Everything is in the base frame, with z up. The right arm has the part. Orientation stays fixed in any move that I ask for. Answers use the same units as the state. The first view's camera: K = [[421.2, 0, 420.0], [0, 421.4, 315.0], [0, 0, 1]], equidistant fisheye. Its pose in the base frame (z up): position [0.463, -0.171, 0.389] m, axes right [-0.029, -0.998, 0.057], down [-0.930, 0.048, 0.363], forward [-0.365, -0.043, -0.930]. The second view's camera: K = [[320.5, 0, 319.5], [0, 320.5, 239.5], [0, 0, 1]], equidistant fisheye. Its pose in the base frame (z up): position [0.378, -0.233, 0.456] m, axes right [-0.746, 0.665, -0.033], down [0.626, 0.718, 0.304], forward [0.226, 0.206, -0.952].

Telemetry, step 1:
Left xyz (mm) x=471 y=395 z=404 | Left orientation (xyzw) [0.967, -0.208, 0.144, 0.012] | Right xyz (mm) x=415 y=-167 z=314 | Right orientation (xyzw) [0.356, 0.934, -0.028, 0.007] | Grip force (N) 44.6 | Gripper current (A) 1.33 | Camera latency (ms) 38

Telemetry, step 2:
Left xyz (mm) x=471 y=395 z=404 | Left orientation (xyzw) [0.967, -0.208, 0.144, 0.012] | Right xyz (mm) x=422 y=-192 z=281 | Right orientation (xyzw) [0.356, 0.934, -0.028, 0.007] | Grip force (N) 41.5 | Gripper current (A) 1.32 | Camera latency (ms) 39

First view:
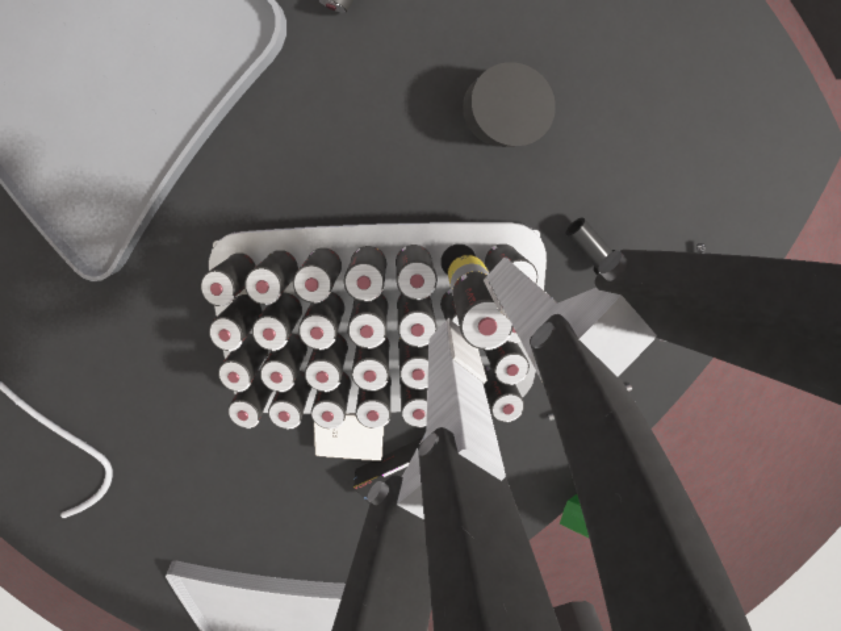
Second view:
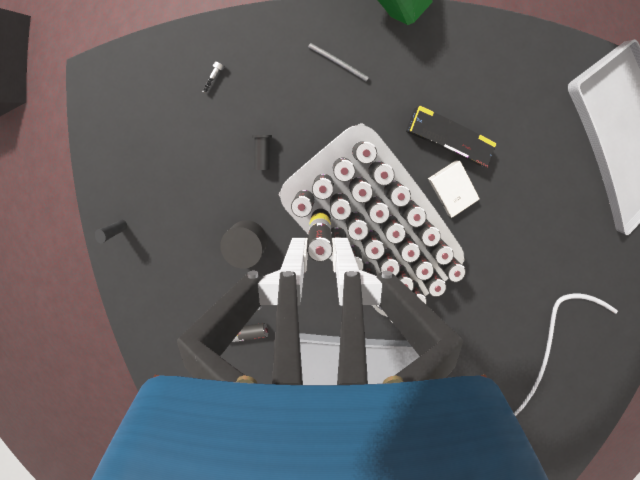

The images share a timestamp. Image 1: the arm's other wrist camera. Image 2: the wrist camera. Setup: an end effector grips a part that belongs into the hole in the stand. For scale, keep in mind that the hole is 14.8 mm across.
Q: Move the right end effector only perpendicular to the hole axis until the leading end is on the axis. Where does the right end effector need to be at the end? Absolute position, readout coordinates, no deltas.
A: x=422 y=-191 z=281
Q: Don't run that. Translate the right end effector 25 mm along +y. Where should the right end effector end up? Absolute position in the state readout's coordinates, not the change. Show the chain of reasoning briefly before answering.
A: Now at x=422 y=-192 z=281
Move by x=0 y=25 z=0
x: 422 + 0 = 422
y: -192 + 25 = -167
z: 281 + 0 = 281
=> x=422 y=-167 z=281
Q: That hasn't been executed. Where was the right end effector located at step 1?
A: x=415 y=-167 z=314
